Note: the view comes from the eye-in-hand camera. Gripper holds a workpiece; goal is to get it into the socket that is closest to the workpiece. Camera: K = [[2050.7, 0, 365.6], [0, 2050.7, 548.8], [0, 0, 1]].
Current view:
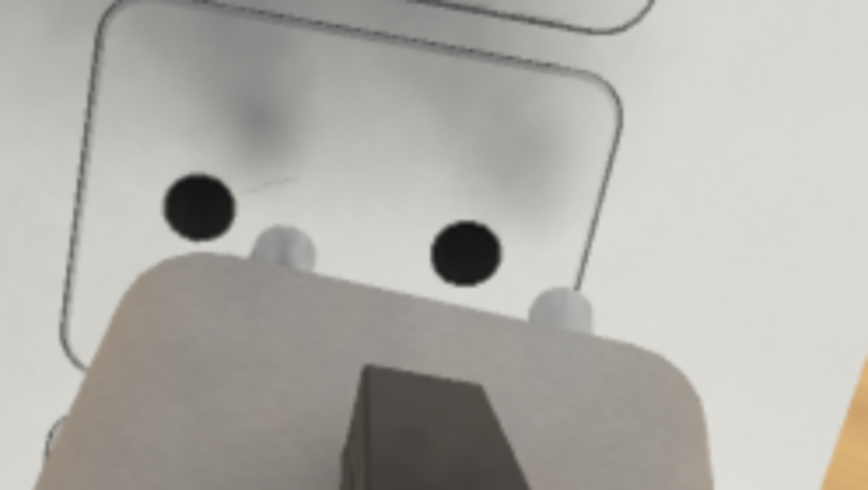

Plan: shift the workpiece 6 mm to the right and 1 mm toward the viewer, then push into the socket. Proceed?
No. That move goes the wrong way. Tilt the workpiece's tail end 6° to the right, pivoting on its leading end. Shift the workpiece 6 mm to the left and 1 mm toward the viewer. Then guide it straight in.
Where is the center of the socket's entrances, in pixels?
(333, 231)
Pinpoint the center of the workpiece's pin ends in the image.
(423, 283)
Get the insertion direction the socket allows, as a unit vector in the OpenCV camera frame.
[-0.01, -0.52, 0.85]
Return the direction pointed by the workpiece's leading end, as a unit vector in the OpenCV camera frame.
[0.09, -0.52, 0.85]
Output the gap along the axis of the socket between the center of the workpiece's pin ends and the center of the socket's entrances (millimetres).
7
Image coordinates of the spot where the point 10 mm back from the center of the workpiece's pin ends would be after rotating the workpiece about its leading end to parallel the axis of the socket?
(429, 348)
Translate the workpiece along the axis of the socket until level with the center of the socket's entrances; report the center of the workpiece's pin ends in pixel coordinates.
(419, 239)
